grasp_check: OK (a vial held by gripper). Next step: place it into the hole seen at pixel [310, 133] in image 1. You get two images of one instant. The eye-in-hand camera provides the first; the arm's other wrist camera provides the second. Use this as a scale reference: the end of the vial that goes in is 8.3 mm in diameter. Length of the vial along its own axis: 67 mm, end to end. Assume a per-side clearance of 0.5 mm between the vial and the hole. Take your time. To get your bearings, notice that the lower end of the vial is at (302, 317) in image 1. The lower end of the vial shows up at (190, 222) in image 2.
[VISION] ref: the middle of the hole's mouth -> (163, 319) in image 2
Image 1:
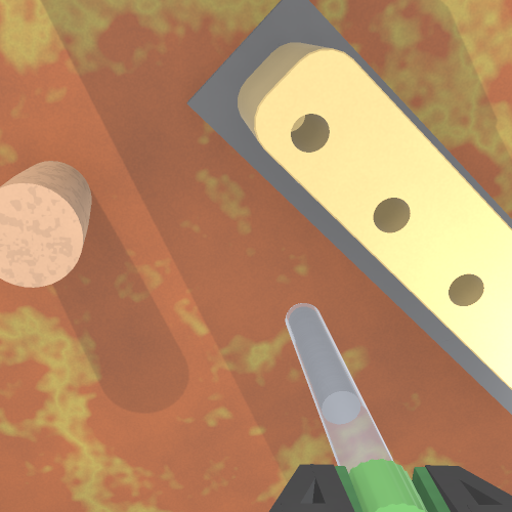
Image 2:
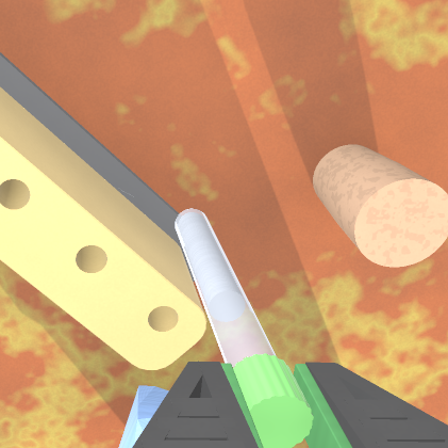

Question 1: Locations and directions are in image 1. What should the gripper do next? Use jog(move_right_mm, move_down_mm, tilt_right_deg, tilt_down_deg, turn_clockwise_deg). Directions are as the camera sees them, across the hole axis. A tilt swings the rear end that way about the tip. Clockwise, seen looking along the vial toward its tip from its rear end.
jog(2.3, -40.2, 0, 0, 0)
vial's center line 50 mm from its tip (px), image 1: (361, 454)
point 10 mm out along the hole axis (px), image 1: (319, 140)
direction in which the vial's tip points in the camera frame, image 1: [0.00, -0.35, 0.94]
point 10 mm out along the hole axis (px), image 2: (168, 339)
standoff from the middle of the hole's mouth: 16.7 mm
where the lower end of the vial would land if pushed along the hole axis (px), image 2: (179, 195)
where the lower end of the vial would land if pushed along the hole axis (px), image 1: (289, 289)
